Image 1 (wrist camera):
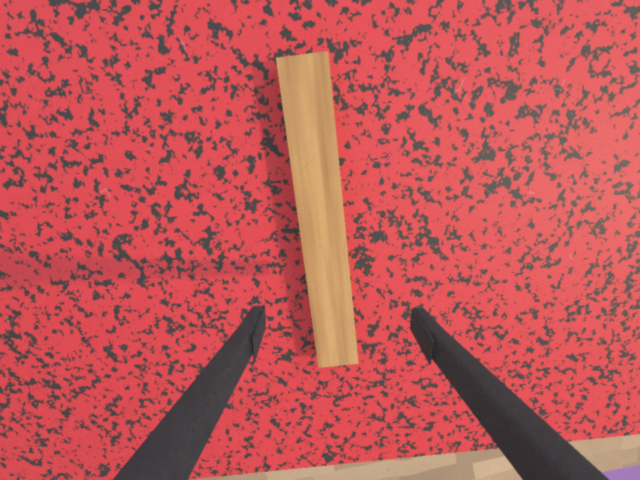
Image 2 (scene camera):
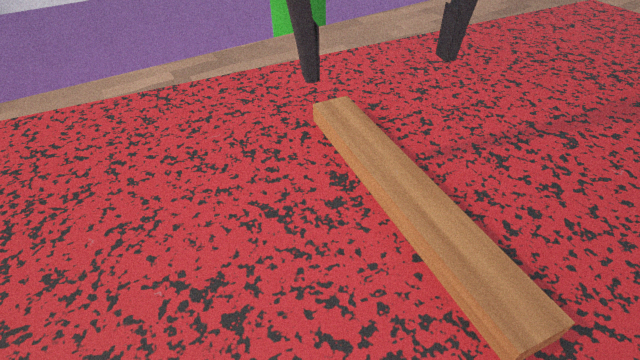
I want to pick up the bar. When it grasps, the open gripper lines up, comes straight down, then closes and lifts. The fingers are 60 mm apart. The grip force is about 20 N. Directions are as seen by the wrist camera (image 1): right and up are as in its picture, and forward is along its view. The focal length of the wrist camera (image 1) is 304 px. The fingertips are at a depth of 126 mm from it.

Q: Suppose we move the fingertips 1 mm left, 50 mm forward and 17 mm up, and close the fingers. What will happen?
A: It's held firmly, and lifts cleanly.

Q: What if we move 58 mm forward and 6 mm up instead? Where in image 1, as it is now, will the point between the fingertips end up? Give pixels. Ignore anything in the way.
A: [332, 283]

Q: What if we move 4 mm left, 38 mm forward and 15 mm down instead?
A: [325, 327]
